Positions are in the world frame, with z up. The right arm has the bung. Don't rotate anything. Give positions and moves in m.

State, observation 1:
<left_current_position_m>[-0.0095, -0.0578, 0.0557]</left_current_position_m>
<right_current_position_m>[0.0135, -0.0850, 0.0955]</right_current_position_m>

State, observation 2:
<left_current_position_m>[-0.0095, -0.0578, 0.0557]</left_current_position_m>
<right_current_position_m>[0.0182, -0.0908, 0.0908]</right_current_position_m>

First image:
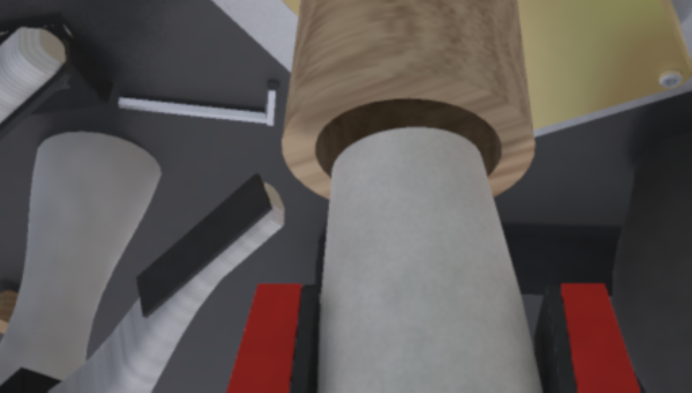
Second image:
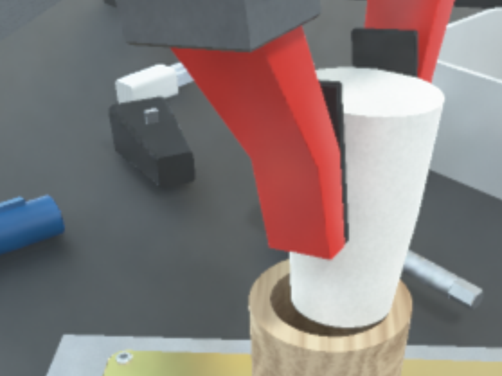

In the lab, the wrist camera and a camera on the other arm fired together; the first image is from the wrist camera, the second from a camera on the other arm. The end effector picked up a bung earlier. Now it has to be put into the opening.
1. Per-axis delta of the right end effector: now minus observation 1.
[0.0047, -0.0058, -0.0047]

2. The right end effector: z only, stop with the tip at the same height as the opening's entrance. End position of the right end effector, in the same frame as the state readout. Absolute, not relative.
[0.0182, -0.0908, 0.0897]
